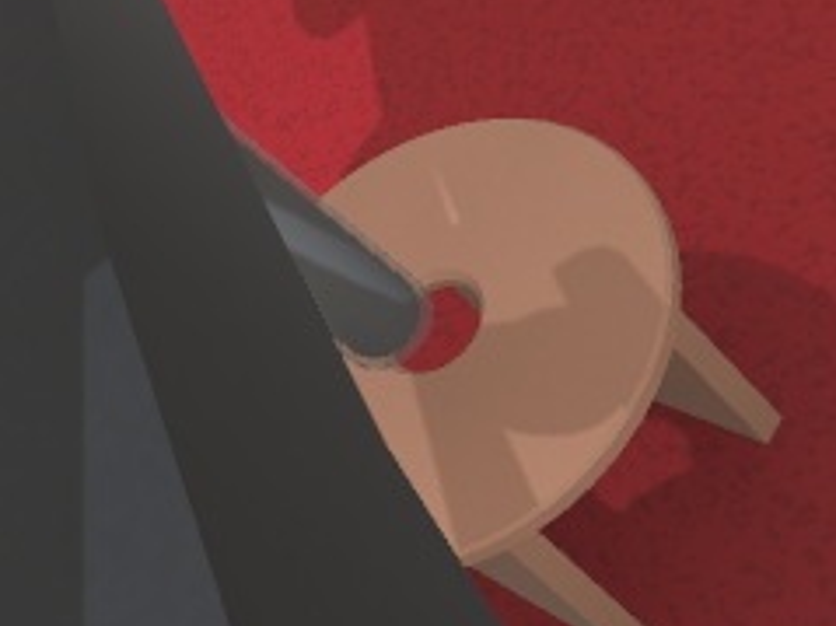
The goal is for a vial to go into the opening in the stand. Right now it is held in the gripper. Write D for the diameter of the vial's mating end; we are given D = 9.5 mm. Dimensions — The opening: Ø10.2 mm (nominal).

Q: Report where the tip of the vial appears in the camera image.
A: (392, 326)
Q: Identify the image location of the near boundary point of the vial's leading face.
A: (416, 350)
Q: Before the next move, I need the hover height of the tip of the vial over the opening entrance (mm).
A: 8 mm
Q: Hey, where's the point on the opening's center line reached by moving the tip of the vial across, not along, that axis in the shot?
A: (379, 273)
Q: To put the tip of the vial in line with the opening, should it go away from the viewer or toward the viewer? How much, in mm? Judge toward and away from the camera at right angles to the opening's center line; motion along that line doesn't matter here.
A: Away, 6 mm
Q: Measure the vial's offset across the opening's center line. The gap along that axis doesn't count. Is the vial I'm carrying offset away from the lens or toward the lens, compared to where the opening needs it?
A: It's offset toward the lens.
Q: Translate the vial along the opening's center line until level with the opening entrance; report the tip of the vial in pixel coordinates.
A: (443, 374)
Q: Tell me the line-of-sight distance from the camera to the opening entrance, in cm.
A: 15.0 cm
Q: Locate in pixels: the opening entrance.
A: (429, 320)
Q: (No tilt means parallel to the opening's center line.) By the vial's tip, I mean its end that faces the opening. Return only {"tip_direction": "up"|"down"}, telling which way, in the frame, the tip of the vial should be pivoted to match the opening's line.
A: {"tip_direction": "down"}
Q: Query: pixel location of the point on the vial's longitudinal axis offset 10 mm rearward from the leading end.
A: (319, 267)
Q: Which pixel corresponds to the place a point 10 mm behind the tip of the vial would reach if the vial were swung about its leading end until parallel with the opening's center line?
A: (324, 264)
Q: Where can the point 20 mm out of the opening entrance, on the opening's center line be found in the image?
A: (301, 199)
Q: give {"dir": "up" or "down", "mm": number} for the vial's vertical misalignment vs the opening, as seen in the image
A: {"dir": "down", "mm": 3}
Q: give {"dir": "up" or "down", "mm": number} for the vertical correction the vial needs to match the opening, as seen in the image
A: {"dir": "up", "mm": 3}
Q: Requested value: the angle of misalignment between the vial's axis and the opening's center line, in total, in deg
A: 3.1°
